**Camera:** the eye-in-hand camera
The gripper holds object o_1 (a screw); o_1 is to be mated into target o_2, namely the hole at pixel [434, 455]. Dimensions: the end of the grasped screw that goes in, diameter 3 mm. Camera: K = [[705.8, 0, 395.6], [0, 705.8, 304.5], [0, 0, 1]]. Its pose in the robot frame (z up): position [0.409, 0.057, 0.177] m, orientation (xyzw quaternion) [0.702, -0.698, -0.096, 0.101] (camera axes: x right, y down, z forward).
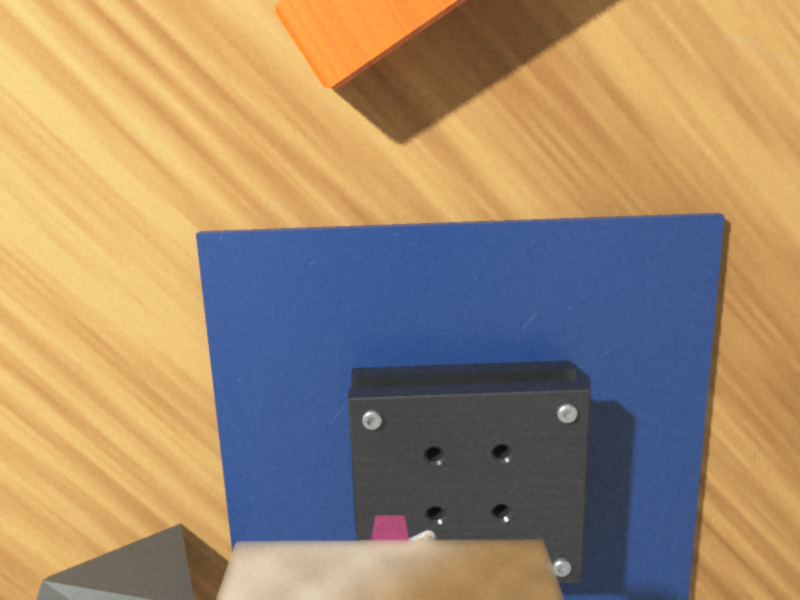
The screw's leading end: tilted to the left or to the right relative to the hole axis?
right
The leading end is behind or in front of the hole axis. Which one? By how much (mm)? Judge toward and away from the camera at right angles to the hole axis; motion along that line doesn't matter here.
in front, 7 mm
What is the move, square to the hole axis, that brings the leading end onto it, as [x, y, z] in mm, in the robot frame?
[-6.9, -3.6, 0.0]
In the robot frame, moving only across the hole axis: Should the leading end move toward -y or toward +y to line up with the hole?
-y
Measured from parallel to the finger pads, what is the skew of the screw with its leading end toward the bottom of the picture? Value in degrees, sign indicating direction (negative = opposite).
+18.0
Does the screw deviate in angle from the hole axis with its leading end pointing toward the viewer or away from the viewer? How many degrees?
Hard to tell from this view: probably between 0.0° and 35.0° away. I'd look again from closer, or from another side.
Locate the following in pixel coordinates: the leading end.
(429, 538)
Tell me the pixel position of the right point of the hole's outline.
(442, 455)
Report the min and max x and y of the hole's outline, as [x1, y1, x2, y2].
[426, 448, 442, 463]
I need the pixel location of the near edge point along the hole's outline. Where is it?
(433, 448)
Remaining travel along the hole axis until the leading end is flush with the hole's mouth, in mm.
44 mm
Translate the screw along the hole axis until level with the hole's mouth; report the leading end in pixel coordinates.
(419, 429)
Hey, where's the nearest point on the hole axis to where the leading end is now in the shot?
(448, 571)
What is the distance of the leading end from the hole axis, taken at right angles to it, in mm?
8 mm
